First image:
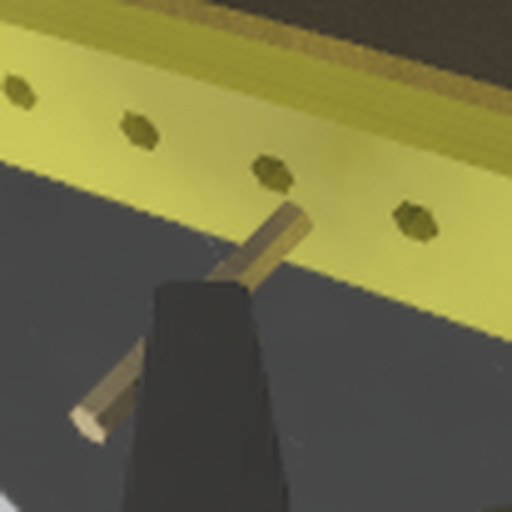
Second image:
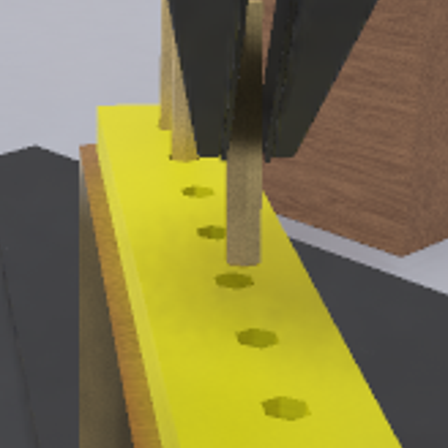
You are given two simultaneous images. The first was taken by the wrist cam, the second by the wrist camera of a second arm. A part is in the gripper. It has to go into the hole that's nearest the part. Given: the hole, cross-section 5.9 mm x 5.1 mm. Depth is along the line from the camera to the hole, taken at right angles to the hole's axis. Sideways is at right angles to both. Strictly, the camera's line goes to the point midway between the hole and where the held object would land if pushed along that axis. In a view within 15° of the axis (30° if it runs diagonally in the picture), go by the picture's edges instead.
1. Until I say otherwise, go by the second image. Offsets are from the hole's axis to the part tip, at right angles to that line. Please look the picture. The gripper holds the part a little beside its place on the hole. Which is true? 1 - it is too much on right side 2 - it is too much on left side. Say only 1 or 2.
1

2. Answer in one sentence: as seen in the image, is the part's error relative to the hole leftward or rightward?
Its error is rightward.

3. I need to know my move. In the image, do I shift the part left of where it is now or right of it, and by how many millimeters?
Left of it, 1.1 mm

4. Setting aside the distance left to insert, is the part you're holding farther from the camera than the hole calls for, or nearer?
Nearer

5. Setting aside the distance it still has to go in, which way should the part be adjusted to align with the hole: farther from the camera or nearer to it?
Farther

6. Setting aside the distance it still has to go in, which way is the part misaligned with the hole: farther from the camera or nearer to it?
Nearer

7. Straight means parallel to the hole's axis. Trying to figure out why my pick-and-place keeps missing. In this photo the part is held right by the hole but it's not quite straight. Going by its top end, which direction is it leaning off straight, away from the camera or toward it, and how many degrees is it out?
Away from the camera, 8°

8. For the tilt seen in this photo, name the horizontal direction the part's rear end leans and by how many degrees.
Left, 2°

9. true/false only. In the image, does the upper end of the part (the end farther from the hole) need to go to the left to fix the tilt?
false
